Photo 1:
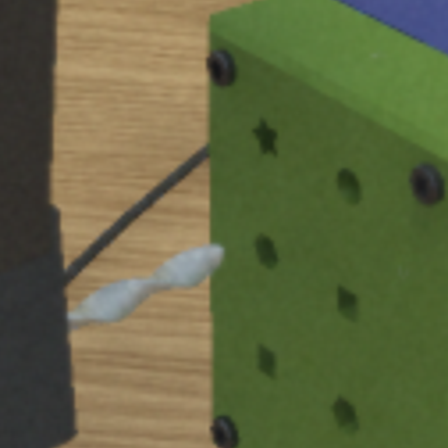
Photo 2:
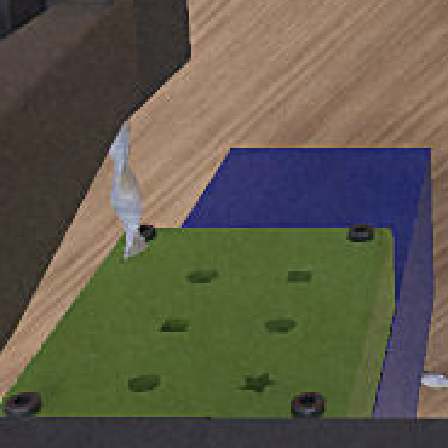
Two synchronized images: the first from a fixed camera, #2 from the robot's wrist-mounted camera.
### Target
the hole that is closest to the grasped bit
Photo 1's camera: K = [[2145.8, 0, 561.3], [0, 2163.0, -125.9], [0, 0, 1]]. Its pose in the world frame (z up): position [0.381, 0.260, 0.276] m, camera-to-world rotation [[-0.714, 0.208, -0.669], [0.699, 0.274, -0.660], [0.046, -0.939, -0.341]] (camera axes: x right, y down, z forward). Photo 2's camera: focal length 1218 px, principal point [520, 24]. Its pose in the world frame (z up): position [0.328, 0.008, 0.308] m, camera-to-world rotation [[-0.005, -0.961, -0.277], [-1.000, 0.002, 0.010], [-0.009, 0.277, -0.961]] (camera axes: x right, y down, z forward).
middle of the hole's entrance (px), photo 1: [348, 186]
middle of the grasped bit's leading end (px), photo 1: [215, 257]
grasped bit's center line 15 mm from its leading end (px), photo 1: [115, 302]
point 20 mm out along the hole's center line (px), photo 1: [222, 236]
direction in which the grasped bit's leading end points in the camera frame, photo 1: [0.67, -0.22, 0.71]
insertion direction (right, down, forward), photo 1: [0.71, -0.21, 0.67]
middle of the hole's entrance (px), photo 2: [144, 382]
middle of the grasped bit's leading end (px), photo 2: [135, 251]
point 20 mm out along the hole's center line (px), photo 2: [132, 265]
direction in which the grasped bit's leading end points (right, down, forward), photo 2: [0.06, 0.96, 0.28]
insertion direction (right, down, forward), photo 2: [0.00, 0.96, 0.28]
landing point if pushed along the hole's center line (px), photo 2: [147, 374]
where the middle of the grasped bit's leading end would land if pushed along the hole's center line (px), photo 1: [349, 203]
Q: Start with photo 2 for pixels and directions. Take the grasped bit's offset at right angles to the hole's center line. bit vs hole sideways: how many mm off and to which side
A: 0.6 mm, right
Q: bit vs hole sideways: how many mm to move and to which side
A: 0.6 mm, left
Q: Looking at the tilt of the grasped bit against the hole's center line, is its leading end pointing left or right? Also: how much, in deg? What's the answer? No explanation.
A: 3° right
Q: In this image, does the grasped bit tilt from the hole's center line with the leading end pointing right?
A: yes
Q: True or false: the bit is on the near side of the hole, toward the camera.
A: False
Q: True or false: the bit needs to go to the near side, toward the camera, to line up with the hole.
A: True
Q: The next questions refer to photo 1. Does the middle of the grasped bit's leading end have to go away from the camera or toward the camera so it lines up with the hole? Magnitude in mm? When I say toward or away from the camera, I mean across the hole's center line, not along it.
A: 1.2 mm toward
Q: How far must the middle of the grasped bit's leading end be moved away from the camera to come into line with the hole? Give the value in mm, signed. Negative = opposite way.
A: -1.2
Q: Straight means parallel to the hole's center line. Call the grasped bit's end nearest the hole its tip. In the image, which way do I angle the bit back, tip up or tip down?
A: Tip down
